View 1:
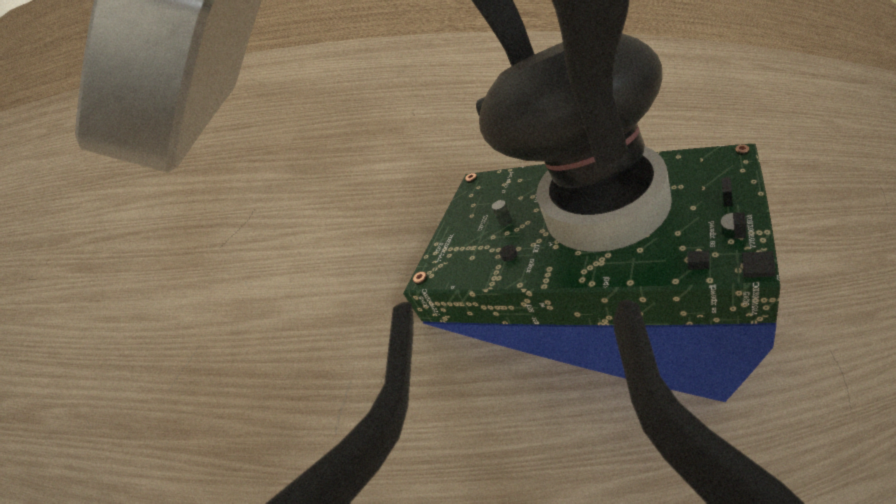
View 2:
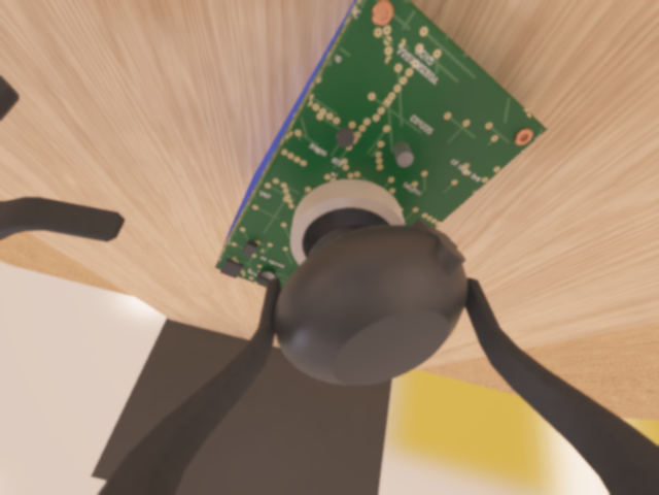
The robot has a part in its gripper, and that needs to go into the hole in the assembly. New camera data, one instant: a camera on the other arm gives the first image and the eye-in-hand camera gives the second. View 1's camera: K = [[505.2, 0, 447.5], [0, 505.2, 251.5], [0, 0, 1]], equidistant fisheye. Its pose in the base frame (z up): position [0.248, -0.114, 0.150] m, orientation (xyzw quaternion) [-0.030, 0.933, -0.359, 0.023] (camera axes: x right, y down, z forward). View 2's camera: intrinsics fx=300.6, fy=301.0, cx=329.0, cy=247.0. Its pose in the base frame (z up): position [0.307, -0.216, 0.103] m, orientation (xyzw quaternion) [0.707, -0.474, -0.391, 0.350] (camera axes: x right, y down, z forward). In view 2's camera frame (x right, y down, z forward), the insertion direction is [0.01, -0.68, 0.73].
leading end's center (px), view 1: (599, 164)
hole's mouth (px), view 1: (600, 179)
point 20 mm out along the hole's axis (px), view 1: (585, 125)
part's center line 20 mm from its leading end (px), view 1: (574, 105)
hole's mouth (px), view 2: (348, 246)
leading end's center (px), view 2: (347, 258)
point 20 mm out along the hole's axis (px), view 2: (350, 288)
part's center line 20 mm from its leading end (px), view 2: (367, 301)
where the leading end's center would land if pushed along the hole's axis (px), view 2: (347, 247)
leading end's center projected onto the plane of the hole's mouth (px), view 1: (603, 178)

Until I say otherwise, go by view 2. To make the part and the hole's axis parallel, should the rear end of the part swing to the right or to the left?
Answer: left

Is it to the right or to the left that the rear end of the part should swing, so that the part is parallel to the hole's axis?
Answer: left

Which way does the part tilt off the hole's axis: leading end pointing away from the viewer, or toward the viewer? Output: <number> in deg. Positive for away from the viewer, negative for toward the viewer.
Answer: +1
